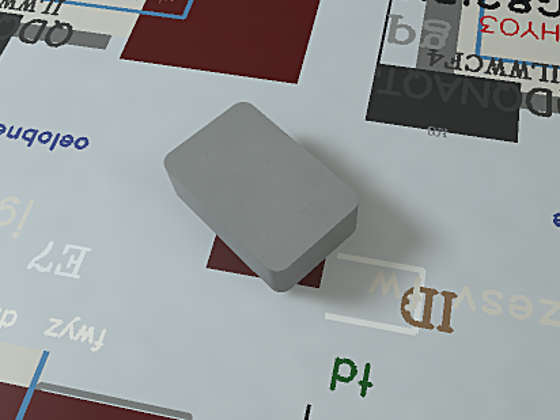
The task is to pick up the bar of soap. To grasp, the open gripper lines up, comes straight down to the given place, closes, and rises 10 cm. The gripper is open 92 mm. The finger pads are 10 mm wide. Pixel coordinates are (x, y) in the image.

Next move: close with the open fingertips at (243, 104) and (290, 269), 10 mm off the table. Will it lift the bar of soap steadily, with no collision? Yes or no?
No
